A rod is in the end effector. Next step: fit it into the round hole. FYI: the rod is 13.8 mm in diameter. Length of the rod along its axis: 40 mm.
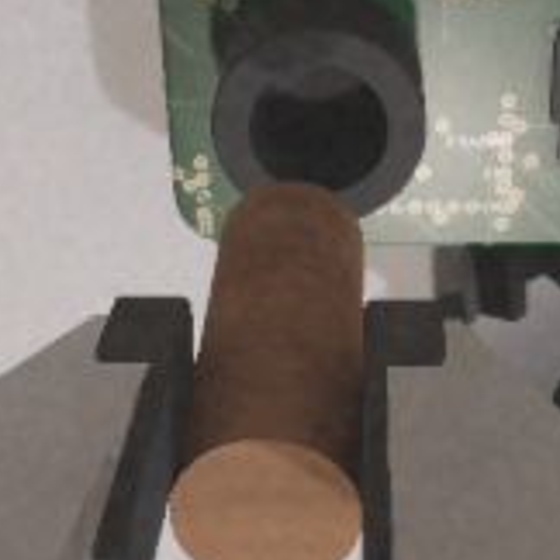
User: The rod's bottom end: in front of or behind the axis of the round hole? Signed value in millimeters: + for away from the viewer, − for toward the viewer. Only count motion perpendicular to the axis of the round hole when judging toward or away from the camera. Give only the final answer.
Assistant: 0
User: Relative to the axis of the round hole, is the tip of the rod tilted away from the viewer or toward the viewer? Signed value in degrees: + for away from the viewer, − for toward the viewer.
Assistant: 0.0
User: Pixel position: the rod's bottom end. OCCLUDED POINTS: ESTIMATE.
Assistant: [292, 245]
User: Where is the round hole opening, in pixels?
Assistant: [318, 131]
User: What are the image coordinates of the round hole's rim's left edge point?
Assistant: [248, 124]
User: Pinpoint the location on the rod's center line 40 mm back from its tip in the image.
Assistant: [265, 515]
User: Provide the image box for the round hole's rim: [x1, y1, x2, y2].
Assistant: [248, 65, 388, 193]
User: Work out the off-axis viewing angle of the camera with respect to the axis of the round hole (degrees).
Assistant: 24.2°
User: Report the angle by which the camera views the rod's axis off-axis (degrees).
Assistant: 28.9°
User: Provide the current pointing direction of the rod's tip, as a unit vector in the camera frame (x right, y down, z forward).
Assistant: [0.01, -0.52, 0.85]
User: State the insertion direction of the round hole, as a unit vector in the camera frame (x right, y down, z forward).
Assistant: [0.01, -0.52, 0.85]
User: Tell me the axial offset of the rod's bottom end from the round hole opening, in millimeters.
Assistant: 28 mm
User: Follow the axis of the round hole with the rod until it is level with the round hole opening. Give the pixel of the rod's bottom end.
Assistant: [303, 128]
